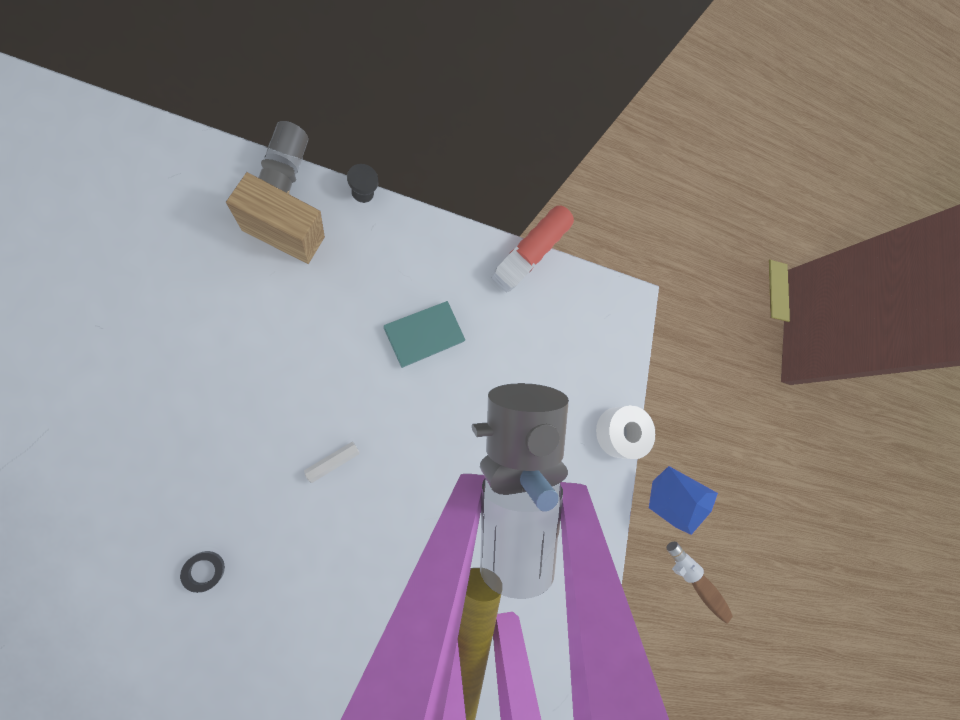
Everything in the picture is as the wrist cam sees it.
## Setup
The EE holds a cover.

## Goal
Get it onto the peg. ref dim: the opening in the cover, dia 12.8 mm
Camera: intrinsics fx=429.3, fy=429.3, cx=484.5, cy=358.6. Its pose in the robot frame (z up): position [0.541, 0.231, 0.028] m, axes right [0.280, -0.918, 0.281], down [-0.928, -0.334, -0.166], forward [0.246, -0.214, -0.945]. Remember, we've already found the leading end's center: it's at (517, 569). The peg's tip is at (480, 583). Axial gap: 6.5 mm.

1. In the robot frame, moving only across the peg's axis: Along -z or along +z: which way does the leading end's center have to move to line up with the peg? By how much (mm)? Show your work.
Move right ≈ -8.6 mm, along [0.06, -0.93, 0.36]
Move farther from the camera ≈ -0.9 mm, along [0.49, -0.29, -0.82]
z: -8.6 × 0.36 + -0.9 × -0.82 = -2.4 mm
Final answer: -z, 2.4 mm

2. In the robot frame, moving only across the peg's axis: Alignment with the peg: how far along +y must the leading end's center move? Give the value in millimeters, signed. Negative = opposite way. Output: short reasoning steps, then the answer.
Move right ≈ -8.6 mm, along [0.06, -0.93, 0.36]
Move farther from the camera ≈ -0.9 mm, along [0.49, -0.29, -0.82]
y: -8.6 × -0.93 + -0.9 × -0.29 = 8.3 mm
Final answer: 8.3

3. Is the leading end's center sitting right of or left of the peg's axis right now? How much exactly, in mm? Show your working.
Leading end at (517, 569), peg at (480, 583)
Gap along the axis ≈ 6.5 mm
Pushed straight on, it lands at (512, 589)
Its miss has a component of 32.4 px right
Scale that way ≈ 3.75 px/mm
Offset = 32.4 / 3.75 = 8.6 mm
Final answer: right, 8.6 mm

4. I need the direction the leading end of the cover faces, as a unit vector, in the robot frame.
[-0.83, -0.35, -0.43]

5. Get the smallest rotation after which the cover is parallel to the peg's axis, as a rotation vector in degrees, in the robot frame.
[3, 0, -7]

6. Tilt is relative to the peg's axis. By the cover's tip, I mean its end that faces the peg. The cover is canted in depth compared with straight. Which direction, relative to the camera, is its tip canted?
Away from the camera

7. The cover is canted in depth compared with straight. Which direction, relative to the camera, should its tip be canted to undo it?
Toward the camera

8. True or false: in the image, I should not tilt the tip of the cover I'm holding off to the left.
False

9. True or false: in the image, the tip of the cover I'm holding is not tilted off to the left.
True

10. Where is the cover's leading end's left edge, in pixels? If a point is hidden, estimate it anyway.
(480, 563)

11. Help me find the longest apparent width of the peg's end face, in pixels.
44 px

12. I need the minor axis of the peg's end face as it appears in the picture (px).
33 px

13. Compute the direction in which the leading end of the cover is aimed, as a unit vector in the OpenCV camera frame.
[-0.03, 0.96, 0.27]

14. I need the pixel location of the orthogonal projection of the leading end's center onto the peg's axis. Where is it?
(484, 563)
